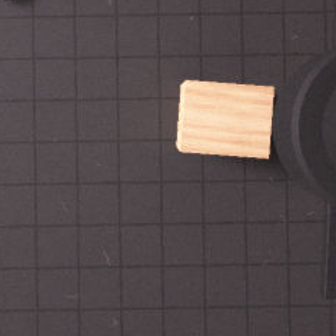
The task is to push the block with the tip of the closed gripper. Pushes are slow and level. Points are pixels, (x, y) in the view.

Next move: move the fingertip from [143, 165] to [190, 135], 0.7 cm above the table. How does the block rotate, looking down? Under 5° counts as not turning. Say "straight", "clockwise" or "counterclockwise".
straight
